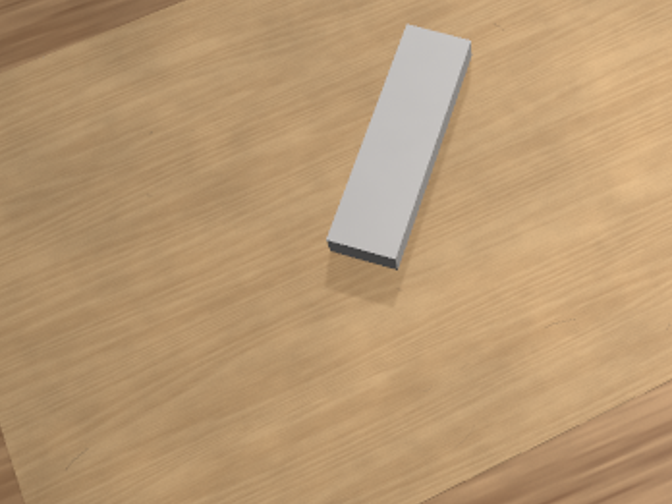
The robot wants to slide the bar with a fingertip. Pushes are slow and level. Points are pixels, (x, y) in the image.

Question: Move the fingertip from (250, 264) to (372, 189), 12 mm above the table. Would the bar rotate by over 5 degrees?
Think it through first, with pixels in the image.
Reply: In the image, it goes mostly right.
The center of mass is at (402, 143).
The push's line passes below the center of mass.
Pushing right, below the center of mass, turns it counterclockwise.
Answer: Yes.
